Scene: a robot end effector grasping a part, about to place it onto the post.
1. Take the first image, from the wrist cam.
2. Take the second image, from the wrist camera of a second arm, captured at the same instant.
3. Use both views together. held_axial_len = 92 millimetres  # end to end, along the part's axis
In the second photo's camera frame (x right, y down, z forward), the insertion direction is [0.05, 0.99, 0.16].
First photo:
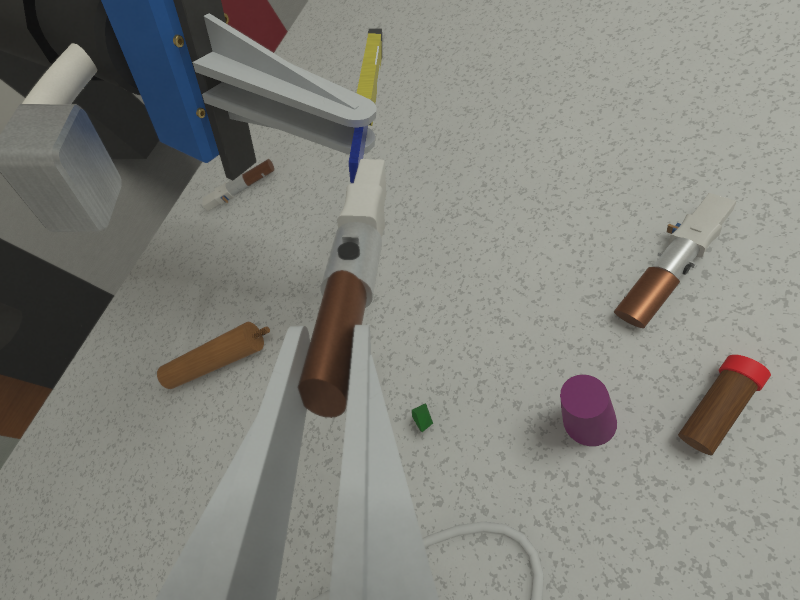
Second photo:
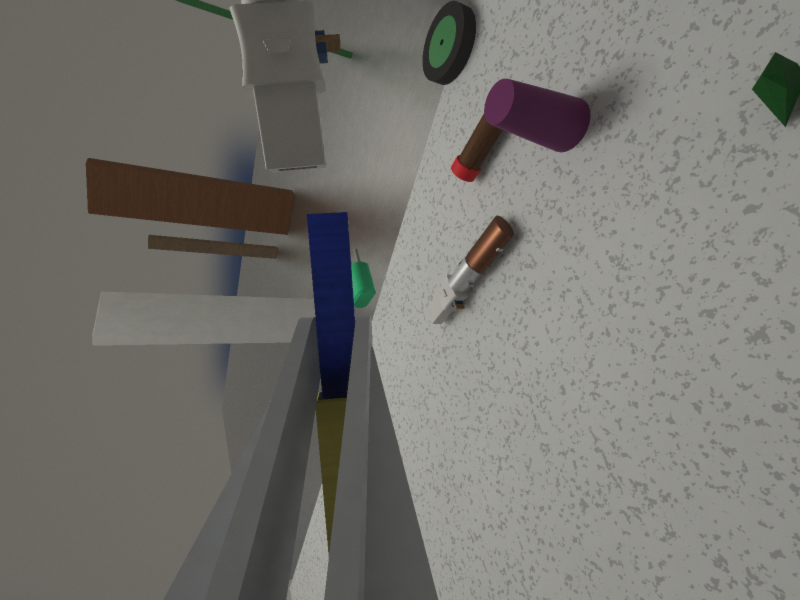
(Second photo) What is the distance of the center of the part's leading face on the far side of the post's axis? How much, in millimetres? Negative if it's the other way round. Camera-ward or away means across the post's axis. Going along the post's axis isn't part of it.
9.8
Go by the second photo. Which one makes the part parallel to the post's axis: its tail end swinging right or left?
Right
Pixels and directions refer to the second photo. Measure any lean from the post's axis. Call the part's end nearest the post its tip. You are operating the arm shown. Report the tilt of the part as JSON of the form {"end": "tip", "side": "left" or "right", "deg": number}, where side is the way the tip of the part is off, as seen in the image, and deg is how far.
{"end": "tip", "side": "right", "deg": 3}
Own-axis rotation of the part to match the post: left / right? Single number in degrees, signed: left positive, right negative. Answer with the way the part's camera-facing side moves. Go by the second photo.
2
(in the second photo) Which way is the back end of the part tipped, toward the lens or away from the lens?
Toward the lens
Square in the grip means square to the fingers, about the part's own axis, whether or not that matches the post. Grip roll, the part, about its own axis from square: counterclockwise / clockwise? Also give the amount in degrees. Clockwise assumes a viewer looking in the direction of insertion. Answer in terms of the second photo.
2° counterclockwise
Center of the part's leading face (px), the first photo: [373, 177]
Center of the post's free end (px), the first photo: [353, 173]
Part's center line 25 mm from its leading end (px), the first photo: [363, 219]
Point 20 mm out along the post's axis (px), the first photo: [348, 205]
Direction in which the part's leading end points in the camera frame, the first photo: [0.10, -0.76, 0.64]
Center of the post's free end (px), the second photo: [327, 213]
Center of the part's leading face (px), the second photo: [297, 168]
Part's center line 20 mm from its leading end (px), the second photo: [285, 85]
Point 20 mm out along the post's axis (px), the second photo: [320, 127]
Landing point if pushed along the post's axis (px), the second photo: [301, 216]
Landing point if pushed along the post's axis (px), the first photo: [376, 157]
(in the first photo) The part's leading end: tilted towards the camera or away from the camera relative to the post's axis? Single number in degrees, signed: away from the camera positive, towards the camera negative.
2
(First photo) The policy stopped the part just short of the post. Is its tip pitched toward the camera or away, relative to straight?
Its tip is pitched away from the camera.
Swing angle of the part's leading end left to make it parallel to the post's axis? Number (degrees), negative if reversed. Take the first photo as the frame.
4
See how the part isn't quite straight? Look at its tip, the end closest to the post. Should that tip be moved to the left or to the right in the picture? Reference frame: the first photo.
Left
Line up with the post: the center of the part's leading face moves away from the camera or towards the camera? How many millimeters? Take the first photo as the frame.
8.9 mm away
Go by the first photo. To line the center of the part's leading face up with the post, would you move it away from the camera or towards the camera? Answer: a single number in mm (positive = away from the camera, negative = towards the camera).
8.9
